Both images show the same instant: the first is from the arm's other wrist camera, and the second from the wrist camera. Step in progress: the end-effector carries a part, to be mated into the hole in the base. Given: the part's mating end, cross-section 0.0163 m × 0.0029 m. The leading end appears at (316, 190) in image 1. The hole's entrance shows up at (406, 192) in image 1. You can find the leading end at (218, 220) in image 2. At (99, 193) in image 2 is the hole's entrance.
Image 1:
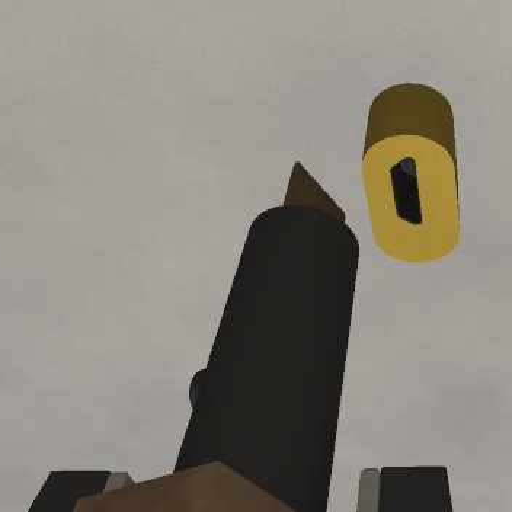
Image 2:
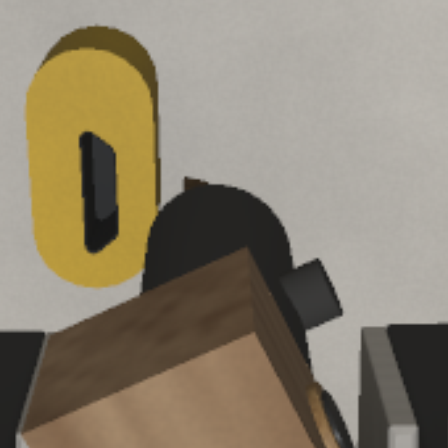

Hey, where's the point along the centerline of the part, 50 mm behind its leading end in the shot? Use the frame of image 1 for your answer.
(253, 477)
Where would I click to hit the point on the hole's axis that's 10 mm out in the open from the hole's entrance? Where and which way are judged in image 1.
(403, 232)
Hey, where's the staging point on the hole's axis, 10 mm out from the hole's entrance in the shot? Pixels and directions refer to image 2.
(93, 218)
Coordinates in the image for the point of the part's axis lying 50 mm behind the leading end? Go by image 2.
(222, 397)
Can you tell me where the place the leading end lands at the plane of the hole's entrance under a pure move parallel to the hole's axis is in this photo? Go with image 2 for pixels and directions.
(218, 215)
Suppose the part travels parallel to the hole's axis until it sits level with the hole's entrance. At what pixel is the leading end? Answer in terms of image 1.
(317, 182)
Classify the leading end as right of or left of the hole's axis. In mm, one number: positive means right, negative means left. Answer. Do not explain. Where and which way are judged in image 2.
17.0
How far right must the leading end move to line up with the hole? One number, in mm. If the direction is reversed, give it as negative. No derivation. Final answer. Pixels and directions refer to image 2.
-17.0
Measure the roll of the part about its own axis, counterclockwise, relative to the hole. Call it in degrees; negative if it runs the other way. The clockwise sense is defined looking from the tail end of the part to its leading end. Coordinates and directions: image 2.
25
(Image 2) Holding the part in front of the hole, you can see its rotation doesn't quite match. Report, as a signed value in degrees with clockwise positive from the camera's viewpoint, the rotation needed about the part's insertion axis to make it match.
+25 degrees
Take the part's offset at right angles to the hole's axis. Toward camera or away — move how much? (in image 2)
1.3 mm toward the camera.
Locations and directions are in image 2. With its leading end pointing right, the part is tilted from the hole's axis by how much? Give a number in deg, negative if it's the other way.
0
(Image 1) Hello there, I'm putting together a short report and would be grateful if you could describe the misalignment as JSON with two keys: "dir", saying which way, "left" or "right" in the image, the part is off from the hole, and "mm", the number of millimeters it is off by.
{"dir": "left", "mm": 17.0}
